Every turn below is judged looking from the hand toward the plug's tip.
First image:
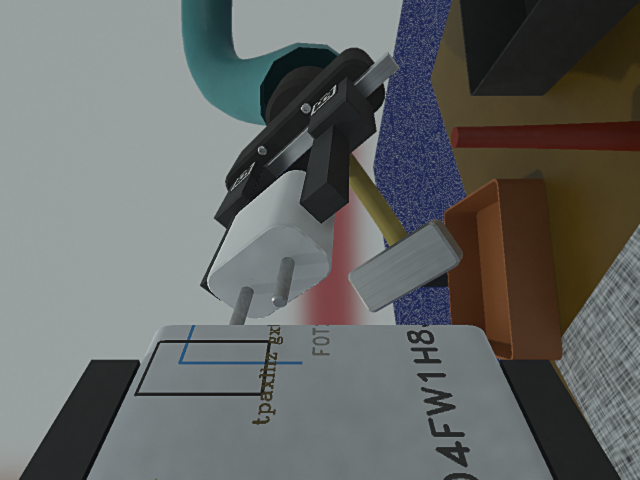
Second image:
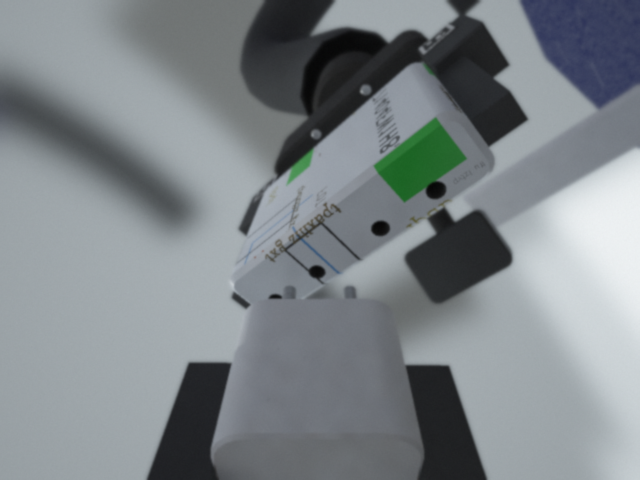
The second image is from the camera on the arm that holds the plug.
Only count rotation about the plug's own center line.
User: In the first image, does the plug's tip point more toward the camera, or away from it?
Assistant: Toward
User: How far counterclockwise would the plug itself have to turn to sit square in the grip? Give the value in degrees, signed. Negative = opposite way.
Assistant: -1
